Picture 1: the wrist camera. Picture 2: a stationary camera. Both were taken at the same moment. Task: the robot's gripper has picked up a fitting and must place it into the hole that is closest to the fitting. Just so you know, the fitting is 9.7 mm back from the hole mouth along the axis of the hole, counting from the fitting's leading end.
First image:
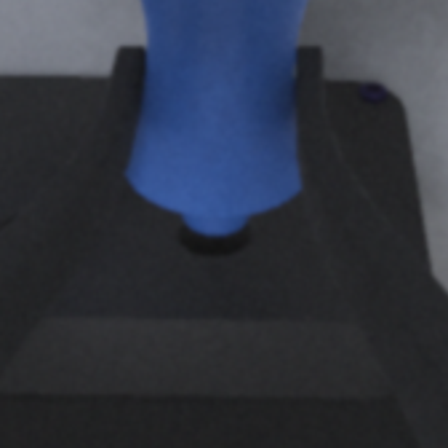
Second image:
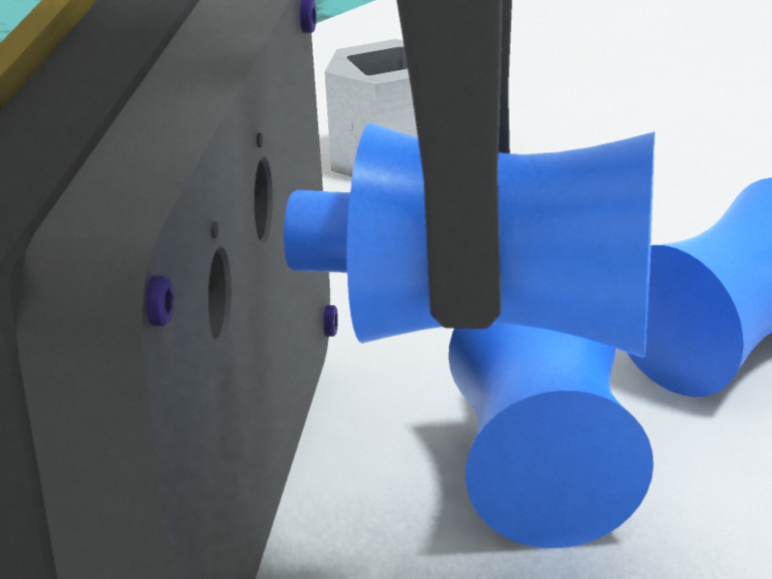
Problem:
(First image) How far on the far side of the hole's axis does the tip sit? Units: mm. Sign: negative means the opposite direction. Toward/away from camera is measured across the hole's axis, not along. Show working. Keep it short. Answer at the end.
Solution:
The first image: tip at [215, 214], hole at [215, 230]
The second image: tip at [292, 230], hole at [220, 295]
Let g be the gap along the axis, d the offset away from the first image's camera, and s the offset to the right in the first image
s ≈ 0.1 mm
In the first image it looks 2.1 mm out along the axis: 0.8 g + 0.61 d = 2.1
In the second image it looks -7.7 mm across the axis (down is positive): 0.85 d + 0.53 s = -7.7
Solving: g = 9.6 mm, d = -9.1 mm
=> -9.1

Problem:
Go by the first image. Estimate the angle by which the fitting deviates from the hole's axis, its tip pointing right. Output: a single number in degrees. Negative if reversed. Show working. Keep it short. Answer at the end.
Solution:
Tip at [215, 214]
30 mm back along its center line: [222, 21]
If it were straight, that would be at [214, 22]
The difference has a component of 8.5 px right
At about 7.7 px/mm, that's 8.5 / 7.7 = 1.1 mm
Its back end leans asin(1.1 / 30) = 2° that way, so its tip points left
=> -2
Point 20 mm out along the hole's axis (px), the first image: [214, 114]
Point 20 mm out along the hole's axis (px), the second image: [384, 298]
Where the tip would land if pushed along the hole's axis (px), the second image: [211, 229]
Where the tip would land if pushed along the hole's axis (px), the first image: [215, 271]

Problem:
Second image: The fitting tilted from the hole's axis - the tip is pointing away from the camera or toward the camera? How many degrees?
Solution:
1° away

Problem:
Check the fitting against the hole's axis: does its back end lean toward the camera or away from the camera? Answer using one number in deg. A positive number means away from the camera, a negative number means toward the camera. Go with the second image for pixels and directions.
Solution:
-1
